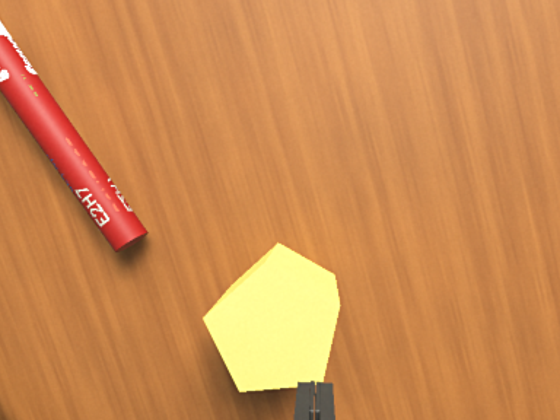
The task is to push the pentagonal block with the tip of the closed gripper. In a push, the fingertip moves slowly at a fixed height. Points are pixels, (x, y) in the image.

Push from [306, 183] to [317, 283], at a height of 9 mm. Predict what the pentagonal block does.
It slides, and turns clockwise by about 25° (seen from above).
